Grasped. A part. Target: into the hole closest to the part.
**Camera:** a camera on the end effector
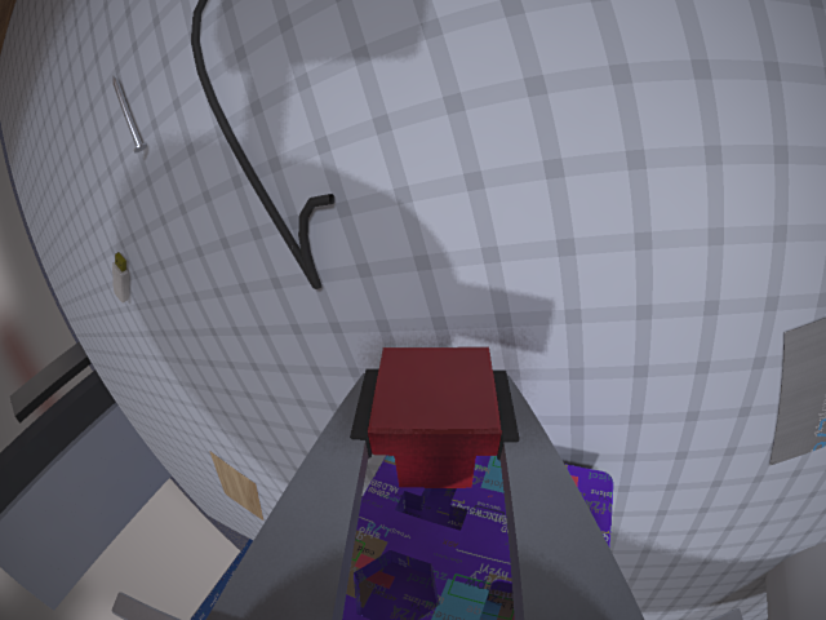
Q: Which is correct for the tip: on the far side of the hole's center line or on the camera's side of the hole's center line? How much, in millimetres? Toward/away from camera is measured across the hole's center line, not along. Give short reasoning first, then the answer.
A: Tip at [436, 458], hole at [438, 493]
Gap along the axis ≈ 25.6 mm
Pushed straight in, it lands at [434, 492]
Its miss has a component of 0.7 px away from the camera
Scale that way ≈ 1.94 px/mm
Offset = 0.7 / 1.94 = 0.4 mm
Final answer: 0.4 mm to the far side
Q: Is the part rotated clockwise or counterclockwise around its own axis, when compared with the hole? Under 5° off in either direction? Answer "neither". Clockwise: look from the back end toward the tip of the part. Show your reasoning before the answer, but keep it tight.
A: Across its tip, its midline runs from [401, 458] to [470, 458]
Matched to the hole, that would run from [404, 449] to [468, 467]
So it's rolled about 18° counterclockwise
Final answer: Counterclockwise
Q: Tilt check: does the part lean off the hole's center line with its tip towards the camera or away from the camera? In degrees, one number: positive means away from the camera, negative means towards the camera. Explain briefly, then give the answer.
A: Tip at [436, 458]
30 mm back along its center line: [435, 407]
If it were straight, that would be at [437, 404]
The difference has a component of 3.7 px towards the camera
At about 2.22 px/mm, that's 3.7 / 2.22 = 1.7 mm
Its back end leans asin(1.7 / 30) = 3° that way, so its tip points away from the camera
Final answer: 3
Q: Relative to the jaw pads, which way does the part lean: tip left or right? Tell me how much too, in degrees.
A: 1° right
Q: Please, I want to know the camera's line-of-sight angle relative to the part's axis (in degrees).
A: 33
